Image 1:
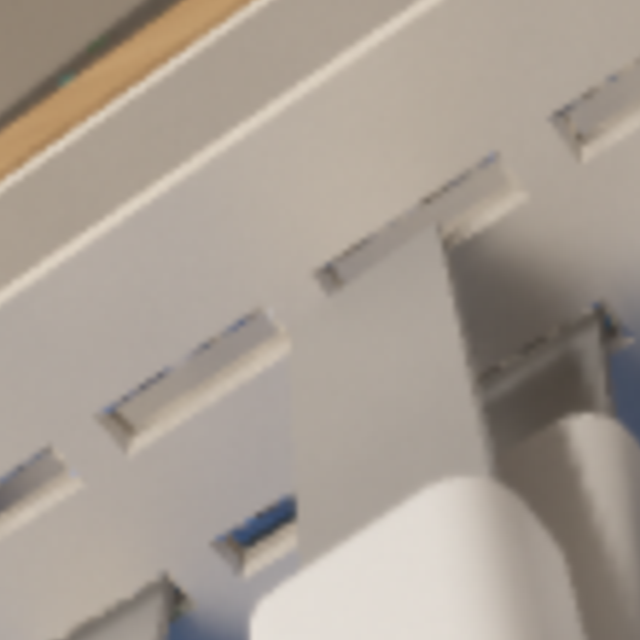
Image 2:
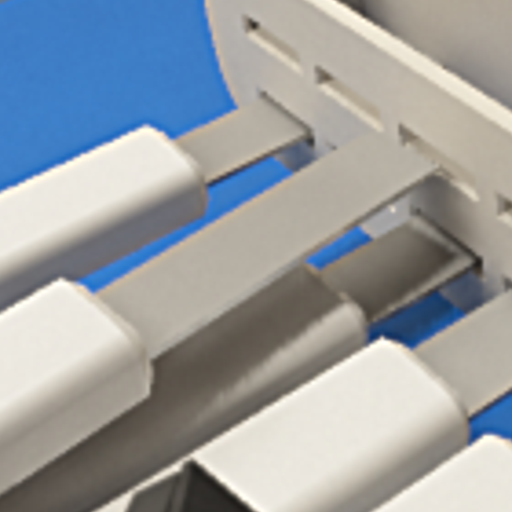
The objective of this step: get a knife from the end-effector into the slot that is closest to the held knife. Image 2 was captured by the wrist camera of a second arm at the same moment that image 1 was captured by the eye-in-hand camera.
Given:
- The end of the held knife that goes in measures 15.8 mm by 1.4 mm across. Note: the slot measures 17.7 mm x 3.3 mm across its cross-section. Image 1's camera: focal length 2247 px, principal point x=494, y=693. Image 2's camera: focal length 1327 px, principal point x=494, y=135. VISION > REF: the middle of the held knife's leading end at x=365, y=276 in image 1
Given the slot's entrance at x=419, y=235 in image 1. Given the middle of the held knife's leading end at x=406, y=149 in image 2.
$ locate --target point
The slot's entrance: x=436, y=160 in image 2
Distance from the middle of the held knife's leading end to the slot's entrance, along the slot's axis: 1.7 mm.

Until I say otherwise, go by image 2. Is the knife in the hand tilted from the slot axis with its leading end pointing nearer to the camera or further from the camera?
Further
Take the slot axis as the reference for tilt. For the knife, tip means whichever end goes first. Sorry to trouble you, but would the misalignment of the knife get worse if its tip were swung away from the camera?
Yes
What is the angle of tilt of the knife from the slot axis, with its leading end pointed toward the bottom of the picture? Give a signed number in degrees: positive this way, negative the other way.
-4
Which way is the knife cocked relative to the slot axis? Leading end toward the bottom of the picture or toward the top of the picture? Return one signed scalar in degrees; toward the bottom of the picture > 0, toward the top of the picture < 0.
-4
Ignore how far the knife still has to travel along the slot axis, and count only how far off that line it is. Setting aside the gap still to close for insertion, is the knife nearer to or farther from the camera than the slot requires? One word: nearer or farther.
farther
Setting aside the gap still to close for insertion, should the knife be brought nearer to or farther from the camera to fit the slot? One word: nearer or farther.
nearer
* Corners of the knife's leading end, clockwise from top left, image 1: x=291, y=323, x=435, y=221, x=440, y=228, x=296, y=329
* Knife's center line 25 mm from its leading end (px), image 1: x=381, y=404
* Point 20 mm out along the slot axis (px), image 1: x=417, y=346
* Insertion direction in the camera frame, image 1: [-0.02, -0.59, 0.80]
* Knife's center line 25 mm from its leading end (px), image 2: x=280, y=227
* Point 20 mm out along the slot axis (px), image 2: x=329, y=218
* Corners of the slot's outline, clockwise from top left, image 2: x=401, y=128, x=471, y=177, x=472, y=194, x=403, y=144
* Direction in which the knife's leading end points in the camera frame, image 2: [0.70, -0.45, 0.55]
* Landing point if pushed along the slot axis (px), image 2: x=415, y=144
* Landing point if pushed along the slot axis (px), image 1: x=365, y=267
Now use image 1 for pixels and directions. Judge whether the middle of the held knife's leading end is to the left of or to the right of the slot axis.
Left
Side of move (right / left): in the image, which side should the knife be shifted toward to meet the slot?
Right
